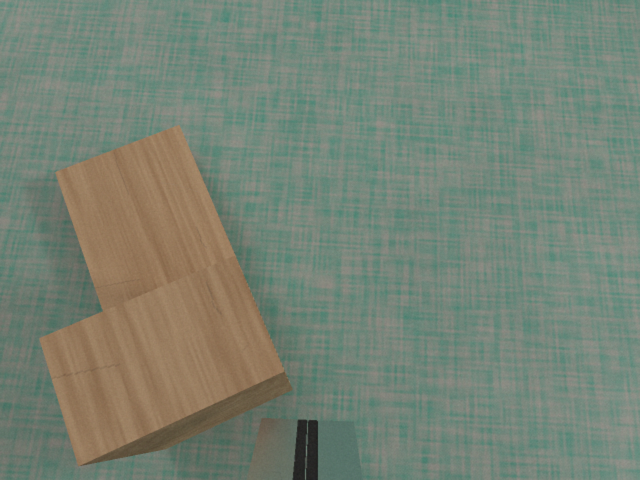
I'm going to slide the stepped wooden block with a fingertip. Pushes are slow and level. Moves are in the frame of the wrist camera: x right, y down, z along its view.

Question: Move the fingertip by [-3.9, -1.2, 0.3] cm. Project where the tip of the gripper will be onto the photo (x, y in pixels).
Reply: [127, 403]

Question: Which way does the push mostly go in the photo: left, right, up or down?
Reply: left

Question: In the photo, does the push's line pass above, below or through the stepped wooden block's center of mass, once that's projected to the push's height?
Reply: Below it

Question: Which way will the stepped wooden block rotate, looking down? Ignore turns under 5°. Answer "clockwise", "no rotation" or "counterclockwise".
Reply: clockwise

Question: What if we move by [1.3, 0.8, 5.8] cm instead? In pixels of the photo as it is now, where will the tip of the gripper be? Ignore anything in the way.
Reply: [351, 415]

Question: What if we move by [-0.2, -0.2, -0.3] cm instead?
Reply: [293, 458]

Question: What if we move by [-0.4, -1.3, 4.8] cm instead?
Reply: [296, 357]

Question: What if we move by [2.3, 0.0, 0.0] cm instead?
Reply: [412, 463]
